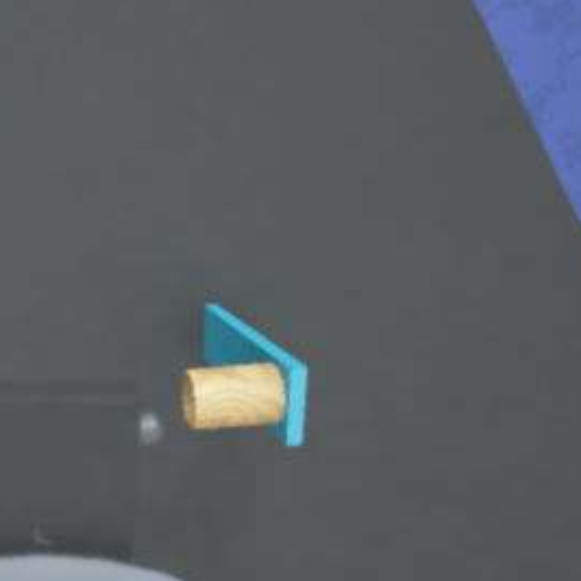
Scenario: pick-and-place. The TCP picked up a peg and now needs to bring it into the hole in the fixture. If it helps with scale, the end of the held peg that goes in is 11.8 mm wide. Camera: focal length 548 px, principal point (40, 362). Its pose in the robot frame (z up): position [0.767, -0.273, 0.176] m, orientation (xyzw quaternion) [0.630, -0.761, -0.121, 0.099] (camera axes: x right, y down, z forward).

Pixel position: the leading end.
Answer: (161, 426)
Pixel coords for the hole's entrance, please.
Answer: (188, 399)
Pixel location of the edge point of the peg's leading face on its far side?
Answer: (159, 425)
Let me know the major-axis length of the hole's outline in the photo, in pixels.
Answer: 50
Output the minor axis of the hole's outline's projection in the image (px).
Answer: 12
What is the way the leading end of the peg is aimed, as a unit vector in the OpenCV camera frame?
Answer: [0.98, -0.19, -0.07]
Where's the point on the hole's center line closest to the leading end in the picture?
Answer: (164, 401)
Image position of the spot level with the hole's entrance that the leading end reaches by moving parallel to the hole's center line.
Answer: (183, 424)
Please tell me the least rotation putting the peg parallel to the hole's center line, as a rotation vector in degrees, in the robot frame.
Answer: [0, 0, -7]
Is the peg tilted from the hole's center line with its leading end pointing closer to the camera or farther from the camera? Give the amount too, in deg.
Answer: 3 deg closer
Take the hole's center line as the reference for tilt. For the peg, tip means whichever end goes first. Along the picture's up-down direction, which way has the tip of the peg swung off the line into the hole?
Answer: Upward
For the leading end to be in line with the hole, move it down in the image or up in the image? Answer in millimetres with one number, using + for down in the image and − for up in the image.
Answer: -7.4
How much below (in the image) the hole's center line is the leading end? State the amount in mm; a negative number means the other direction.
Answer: 7.4
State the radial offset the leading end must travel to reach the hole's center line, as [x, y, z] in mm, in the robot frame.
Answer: [10.6, -1.1, 5.7]
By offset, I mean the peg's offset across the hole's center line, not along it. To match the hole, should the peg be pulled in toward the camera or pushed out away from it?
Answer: Pulled in
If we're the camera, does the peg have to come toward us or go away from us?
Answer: toward us
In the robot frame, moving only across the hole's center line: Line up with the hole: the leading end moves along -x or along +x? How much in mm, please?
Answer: 10.6 mm +x
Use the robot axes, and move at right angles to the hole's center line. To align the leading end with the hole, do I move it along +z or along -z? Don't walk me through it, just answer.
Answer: +z
